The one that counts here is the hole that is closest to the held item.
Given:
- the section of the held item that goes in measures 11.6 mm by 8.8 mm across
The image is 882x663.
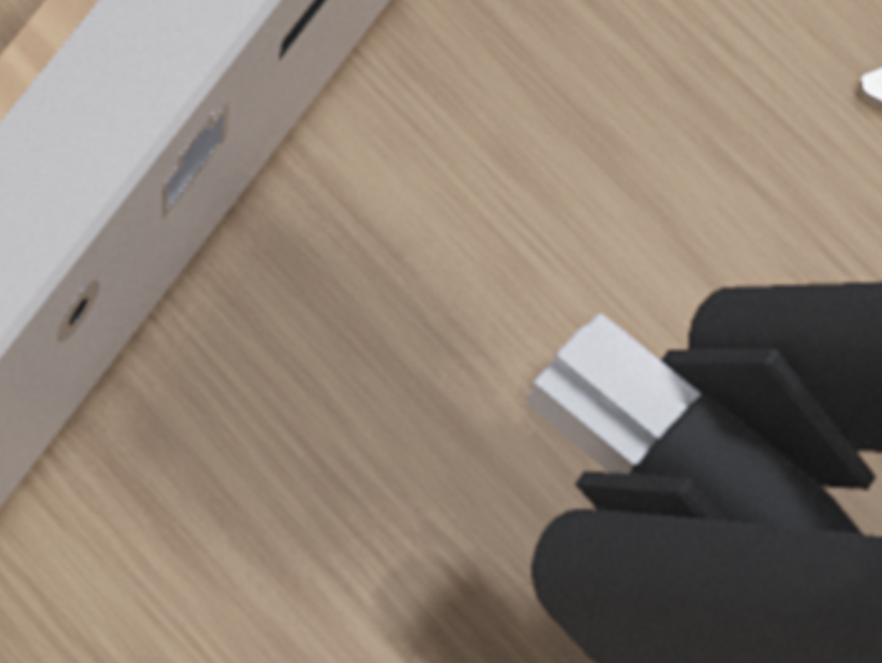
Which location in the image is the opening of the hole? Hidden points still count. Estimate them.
(195, 160)
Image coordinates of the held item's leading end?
(561, 358)
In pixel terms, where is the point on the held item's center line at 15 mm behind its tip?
(662, 440)
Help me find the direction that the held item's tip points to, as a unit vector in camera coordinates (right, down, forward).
[-0.72, -0.65, 0.22]
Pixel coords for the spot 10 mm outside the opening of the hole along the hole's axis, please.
(262, 203)
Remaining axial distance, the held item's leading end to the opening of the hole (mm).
51.1 mm
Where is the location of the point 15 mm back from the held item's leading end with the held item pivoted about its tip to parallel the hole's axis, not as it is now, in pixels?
(673, 427)
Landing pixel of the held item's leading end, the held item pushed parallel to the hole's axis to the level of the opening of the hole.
(199, 130)
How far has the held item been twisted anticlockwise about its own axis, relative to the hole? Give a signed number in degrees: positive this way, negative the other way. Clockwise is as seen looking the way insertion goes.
0
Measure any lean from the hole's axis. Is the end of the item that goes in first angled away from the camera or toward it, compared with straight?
away
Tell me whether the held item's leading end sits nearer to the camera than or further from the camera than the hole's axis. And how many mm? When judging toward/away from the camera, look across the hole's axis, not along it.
6.0 mm nearer
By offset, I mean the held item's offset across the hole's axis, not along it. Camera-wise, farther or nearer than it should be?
Nearer
